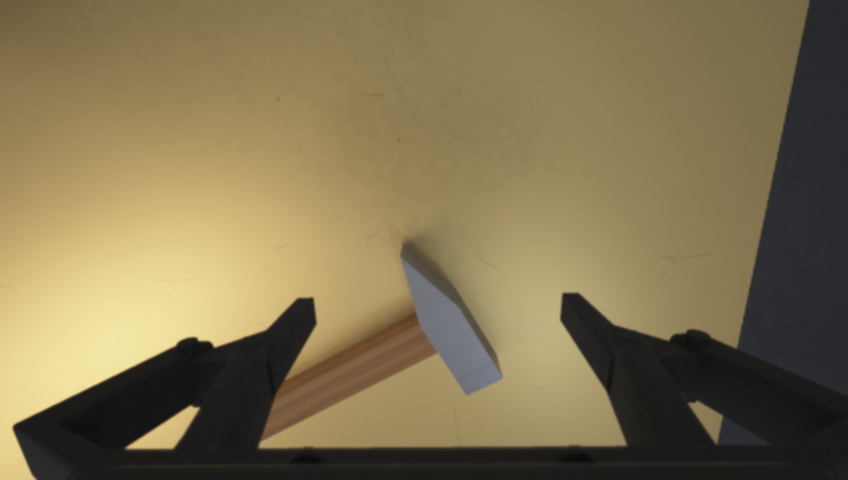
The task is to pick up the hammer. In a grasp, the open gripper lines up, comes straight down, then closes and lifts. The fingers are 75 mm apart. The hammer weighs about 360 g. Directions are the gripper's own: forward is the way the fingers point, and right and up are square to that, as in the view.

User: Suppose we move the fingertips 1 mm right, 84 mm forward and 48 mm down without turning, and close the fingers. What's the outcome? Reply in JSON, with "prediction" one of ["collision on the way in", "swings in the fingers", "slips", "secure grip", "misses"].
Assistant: {"prediction": "secure grip"}

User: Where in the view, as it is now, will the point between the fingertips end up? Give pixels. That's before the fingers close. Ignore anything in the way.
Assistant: (439, 316)

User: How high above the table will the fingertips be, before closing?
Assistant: 19 mm

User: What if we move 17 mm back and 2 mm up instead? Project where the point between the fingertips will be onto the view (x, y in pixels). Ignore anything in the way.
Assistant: (439, 331)

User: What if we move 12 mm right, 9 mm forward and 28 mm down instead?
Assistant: (473, 367)

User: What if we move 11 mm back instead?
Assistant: (437, 326)

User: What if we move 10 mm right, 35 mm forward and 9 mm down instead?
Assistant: (462, 288)

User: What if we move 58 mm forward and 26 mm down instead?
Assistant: (436, 300)

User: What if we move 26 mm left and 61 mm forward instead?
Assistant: (379, 247)

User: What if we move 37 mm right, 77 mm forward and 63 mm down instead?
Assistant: (505, 346)
